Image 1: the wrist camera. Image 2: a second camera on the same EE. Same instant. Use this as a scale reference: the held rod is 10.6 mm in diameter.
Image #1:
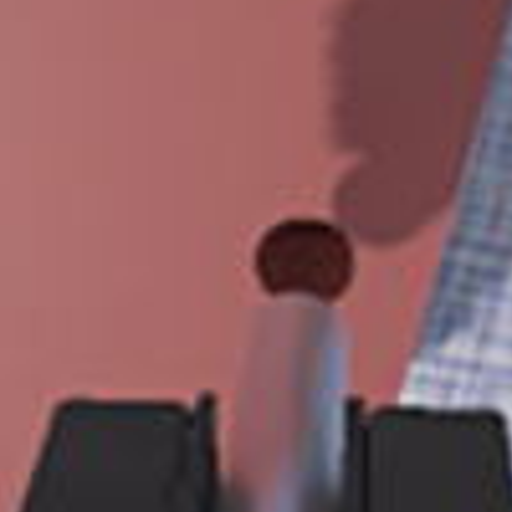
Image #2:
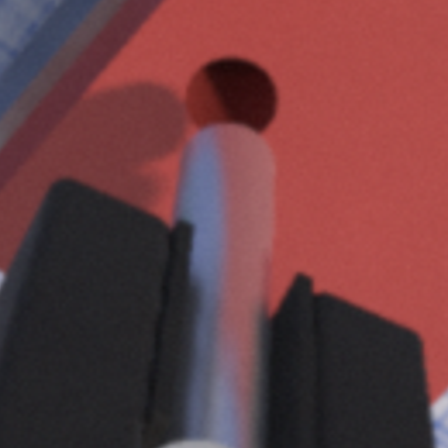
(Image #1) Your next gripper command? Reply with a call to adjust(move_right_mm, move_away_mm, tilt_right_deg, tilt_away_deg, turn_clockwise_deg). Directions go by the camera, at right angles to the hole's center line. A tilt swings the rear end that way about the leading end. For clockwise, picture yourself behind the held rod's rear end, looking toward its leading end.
adjust(0.1, -0.1, 0, 0, 0)
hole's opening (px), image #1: (304, 263)
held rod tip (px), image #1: (296, 341)
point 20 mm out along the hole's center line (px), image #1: (296, 352)
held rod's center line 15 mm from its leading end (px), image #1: (288, 419)
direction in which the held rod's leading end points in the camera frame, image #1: [0.01, -0.30, 0.95]
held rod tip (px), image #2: (227, 167)
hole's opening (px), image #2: (231, 99)
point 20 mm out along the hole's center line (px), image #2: (224, 178)
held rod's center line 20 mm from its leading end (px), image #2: (218, 261)
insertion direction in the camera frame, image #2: [0.01, -0.30, 0.95]
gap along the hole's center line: 17.4 mm
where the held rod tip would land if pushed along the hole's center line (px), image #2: (233, 99)
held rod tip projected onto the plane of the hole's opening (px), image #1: (303, 264)
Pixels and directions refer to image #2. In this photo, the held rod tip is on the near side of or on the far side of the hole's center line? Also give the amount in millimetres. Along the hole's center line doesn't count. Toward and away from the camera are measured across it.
0.1 mm to the near side
